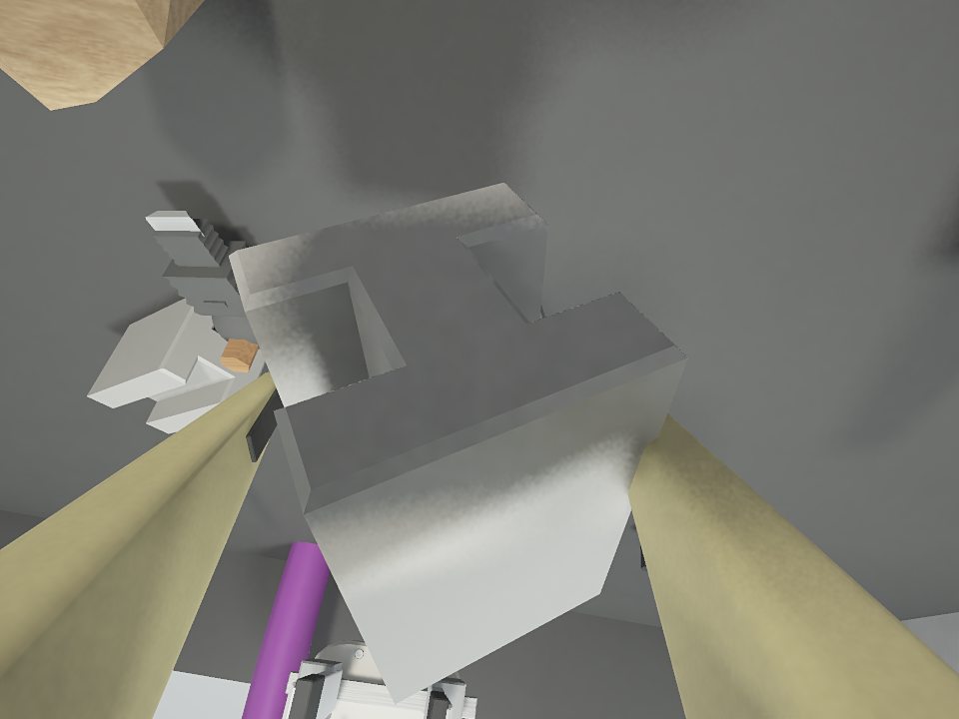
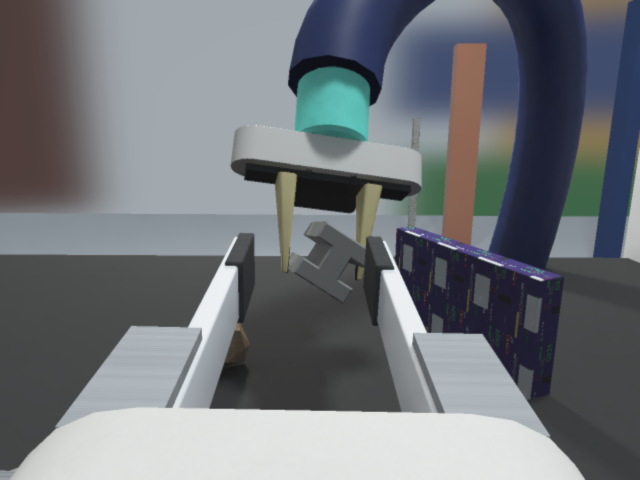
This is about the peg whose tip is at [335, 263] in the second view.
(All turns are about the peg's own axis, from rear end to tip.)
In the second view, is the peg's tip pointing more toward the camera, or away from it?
Toward
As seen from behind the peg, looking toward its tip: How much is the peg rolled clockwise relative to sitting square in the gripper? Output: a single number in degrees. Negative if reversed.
-26
